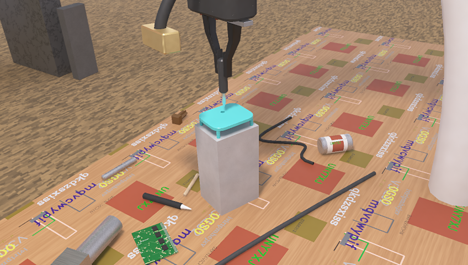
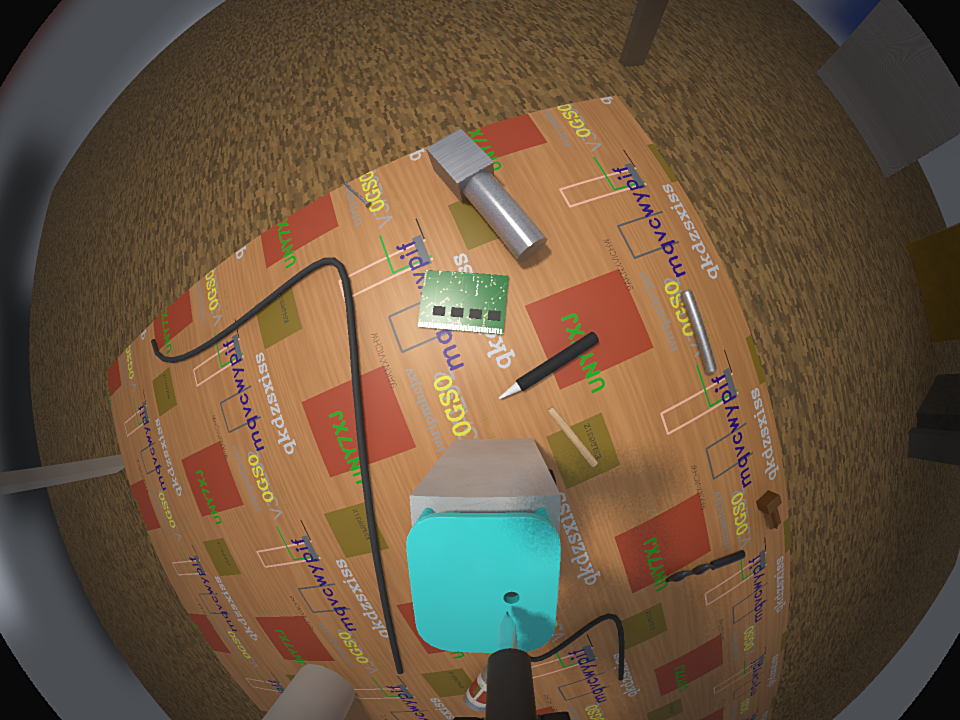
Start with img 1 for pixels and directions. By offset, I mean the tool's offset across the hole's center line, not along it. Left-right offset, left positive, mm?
-2 mm

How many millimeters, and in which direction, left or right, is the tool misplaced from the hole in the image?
2 mm, right

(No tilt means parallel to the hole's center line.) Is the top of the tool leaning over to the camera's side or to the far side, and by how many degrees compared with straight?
To the far side, 2 degrees.

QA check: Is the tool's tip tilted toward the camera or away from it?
The tip is tilted 2° toward the camera.
